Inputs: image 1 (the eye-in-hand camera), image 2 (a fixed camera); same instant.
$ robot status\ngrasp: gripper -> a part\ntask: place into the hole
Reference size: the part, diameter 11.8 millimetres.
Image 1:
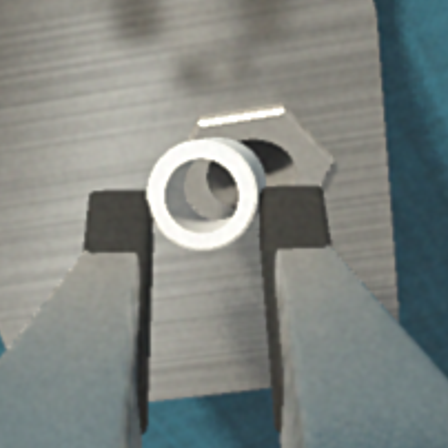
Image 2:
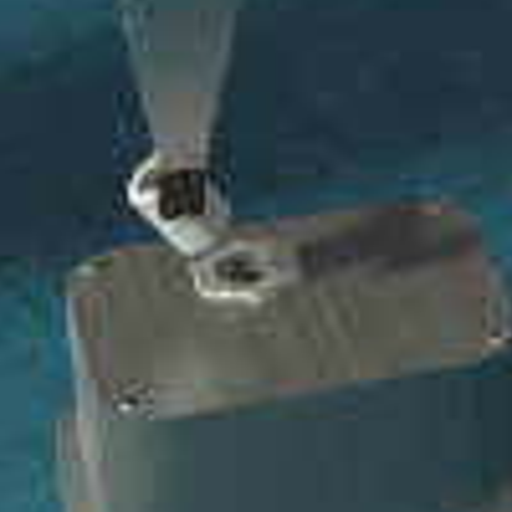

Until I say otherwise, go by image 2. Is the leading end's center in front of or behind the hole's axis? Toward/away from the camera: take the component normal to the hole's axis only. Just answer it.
In front
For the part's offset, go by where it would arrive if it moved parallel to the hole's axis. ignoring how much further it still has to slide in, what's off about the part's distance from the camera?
it's too close
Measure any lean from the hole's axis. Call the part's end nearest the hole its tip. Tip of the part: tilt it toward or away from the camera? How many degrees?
Toward, 8°
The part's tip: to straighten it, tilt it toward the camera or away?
Toward, by 8°.
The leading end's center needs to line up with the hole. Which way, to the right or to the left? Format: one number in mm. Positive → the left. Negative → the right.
-7
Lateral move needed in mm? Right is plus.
7 mm
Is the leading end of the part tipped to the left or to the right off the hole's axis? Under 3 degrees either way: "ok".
Right
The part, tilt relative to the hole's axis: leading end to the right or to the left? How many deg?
Right, 33 degrees
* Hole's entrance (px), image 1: (251, 176)
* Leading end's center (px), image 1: (217, 186)
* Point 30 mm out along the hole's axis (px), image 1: (265, 337)
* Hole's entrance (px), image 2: (246, 267)
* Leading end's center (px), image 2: (204, 227)
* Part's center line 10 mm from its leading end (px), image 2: (170, 192)
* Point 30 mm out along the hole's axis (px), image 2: (235, 119)
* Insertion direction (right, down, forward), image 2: [0.04, 0.96, 0.29]
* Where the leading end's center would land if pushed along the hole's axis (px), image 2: (208, 284)
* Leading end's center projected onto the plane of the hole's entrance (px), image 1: (215, 133)
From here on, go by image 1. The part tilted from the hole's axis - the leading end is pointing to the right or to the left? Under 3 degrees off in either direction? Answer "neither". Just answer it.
Right
